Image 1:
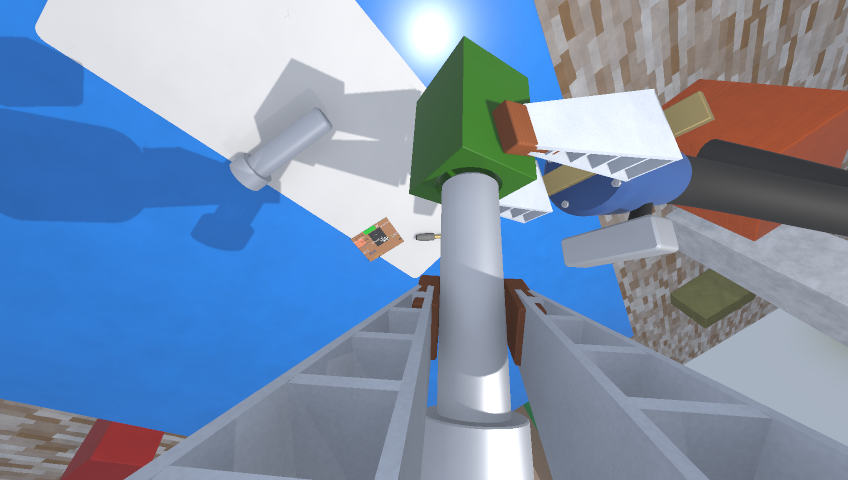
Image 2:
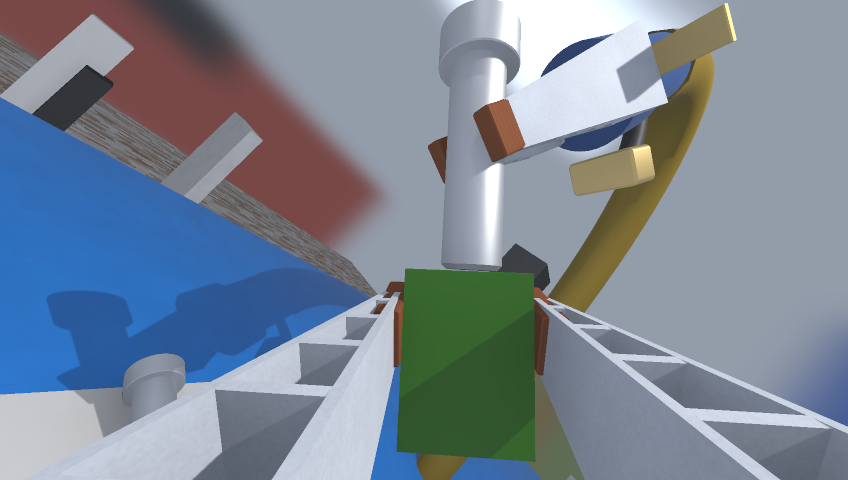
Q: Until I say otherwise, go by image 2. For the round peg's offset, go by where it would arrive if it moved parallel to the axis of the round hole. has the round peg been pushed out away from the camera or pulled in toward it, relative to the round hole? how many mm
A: pushed out away from the camera, 1 mm
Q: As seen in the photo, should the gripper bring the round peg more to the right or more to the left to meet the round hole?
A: It should bring it more to the left.
